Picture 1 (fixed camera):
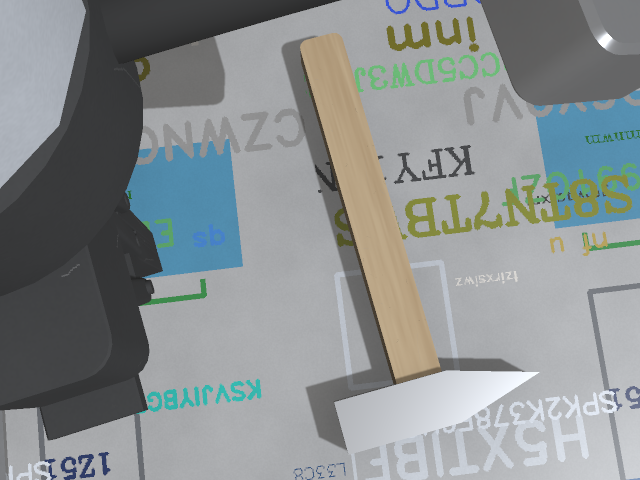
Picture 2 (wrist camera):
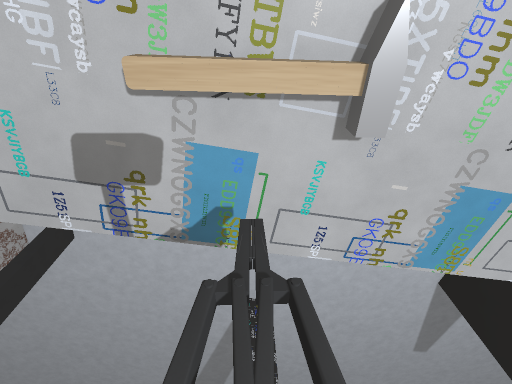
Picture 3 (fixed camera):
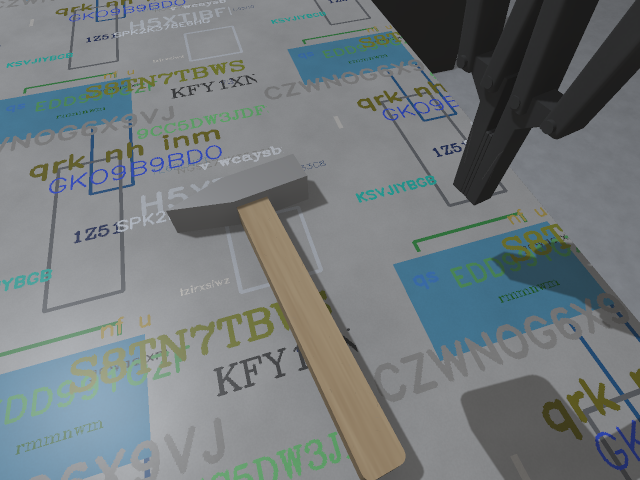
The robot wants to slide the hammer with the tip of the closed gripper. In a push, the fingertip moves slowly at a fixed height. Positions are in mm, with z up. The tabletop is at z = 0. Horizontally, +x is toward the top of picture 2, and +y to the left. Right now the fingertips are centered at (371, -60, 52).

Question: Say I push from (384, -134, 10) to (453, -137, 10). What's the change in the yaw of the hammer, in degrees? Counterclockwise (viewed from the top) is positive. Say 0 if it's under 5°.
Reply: 0
